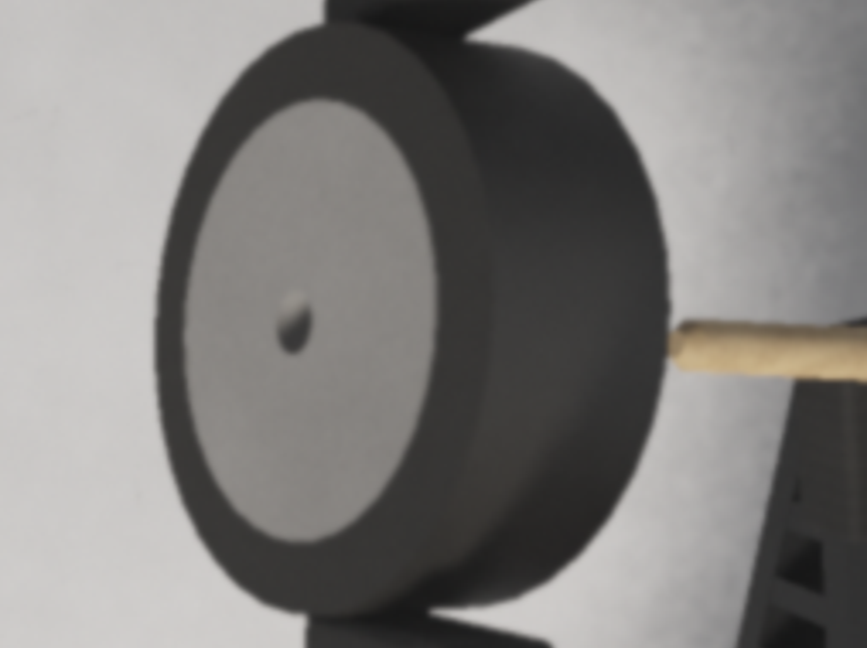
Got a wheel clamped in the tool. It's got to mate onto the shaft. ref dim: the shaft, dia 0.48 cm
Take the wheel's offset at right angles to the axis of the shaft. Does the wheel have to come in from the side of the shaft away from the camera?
No
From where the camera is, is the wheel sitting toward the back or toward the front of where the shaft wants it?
front
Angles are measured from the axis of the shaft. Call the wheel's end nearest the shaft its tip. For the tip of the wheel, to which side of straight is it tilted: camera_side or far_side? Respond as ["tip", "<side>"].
["tip", "far_side"]
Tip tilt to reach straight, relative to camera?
11.7° toward the camera.
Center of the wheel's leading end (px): (458, 330)
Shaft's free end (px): (675, 344)
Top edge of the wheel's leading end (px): (479, 48)
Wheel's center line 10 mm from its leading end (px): (361, 326)
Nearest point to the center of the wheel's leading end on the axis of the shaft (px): (438, 332)
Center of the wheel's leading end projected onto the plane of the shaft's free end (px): (701, 342)
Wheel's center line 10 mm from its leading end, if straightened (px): (348, 325)
